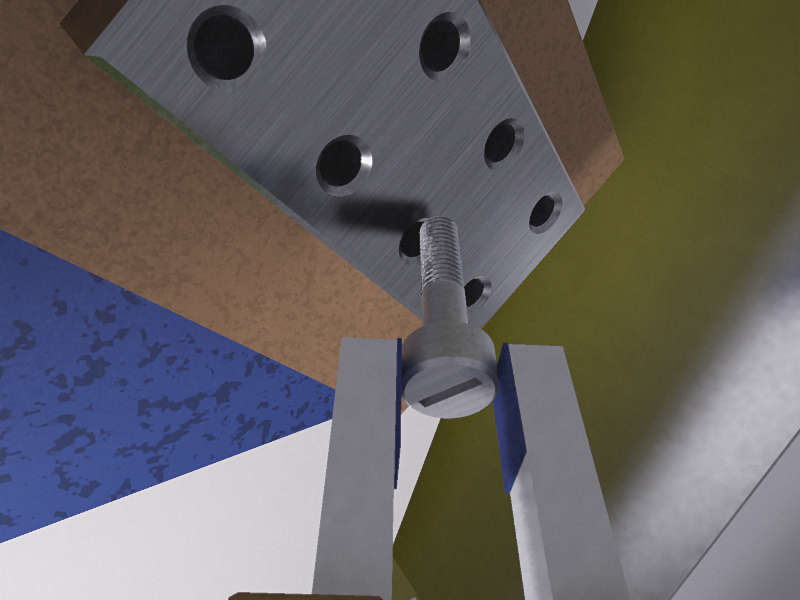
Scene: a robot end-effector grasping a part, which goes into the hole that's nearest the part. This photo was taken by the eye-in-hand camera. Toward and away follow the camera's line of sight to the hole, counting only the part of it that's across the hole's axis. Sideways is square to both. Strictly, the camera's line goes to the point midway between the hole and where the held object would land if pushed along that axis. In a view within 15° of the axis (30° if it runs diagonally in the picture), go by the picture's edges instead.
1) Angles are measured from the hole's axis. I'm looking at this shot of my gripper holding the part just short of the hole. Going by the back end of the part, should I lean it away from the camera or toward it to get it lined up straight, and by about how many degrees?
Away from the camera, 20°
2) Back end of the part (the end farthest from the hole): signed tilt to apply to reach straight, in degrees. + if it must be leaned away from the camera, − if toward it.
20°
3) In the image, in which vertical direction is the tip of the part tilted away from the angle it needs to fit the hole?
Up
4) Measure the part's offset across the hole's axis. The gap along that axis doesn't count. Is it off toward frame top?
Yes
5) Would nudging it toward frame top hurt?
Yes
